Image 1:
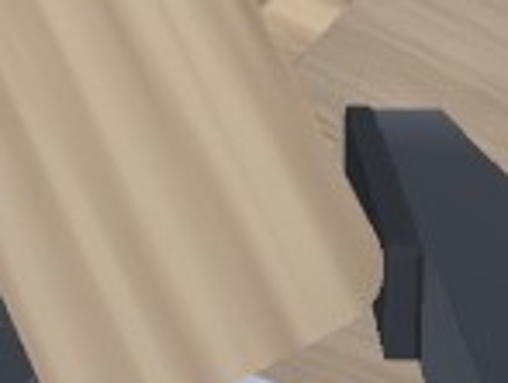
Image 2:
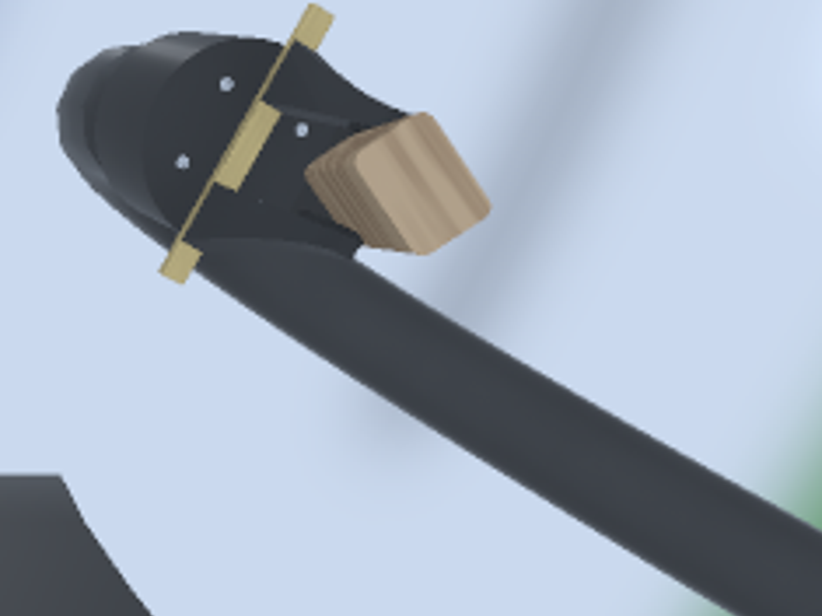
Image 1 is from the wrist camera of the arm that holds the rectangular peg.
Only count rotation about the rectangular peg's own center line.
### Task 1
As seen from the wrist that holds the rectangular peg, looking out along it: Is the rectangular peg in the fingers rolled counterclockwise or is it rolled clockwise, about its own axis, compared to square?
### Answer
Counterclockwise
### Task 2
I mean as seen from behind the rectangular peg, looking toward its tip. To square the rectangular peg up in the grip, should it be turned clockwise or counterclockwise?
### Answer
Clockwise
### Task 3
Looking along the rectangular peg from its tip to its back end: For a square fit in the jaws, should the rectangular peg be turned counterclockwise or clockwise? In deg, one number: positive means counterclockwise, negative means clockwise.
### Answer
27
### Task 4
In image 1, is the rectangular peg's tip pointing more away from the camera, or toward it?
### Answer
Away
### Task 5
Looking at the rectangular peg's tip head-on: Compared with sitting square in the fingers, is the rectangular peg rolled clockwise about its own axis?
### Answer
Yes
